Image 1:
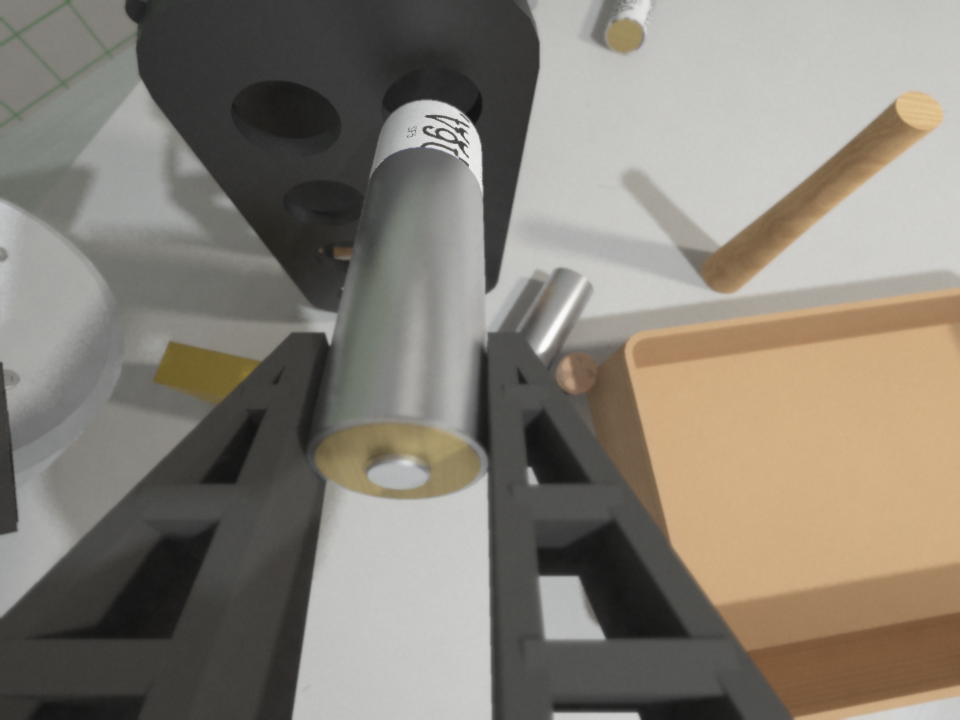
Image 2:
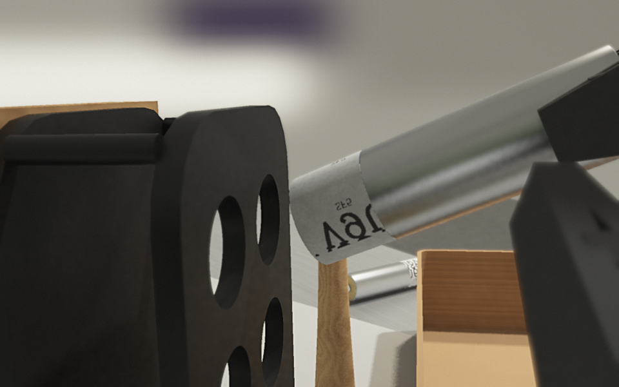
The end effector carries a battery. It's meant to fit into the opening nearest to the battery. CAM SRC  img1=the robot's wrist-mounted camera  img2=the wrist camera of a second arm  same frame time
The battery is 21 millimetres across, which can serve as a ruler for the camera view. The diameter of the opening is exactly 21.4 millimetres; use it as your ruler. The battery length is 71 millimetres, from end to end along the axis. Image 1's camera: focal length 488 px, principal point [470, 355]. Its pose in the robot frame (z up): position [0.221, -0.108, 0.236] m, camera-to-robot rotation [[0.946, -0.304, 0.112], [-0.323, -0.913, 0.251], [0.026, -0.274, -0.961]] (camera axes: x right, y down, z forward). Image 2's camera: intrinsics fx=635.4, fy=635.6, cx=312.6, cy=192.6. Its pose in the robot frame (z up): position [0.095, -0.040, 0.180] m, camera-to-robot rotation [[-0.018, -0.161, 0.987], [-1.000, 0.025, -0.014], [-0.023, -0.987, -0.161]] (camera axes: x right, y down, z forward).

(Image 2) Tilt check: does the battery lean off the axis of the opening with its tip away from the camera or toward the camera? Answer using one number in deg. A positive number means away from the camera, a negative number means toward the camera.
13
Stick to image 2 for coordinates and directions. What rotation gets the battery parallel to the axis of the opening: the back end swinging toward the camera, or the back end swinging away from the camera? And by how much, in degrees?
Away, 13°
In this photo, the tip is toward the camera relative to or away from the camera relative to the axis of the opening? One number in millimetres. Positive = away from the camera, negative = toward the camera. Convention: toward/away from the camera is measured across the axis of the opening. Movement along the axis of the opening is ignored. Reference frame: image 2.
-1.6
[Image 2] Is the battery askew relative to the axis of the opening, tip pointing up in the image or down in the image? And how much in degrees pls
Down, 21°
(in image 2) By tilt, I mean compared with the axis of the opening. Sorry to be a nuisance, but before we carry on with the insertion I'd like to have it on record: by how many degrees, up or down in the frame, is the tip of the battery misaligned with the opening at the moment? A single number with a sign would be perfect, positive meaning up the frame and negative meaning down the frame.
-21°
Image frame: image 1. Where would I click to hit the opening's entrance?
[432, 110]
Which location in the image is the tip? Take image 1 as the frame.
[430, 152]
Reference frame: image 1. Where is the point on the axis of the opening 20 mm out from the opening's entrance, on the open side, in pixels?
[443, 191]
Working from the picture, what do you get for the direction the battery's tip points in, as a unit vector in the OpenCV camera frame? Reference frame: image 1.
[0.00, -0.78, 0.63]
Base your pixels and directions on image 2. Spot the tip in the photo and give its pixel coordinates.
[311, 221]
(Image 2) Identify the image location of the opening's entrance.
[269, 219]
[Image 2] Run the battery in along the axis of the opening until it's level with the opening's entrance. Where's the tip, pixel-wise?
[267, 220]
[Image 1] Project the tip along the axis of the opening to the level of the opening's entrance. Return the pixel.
[425, 110]
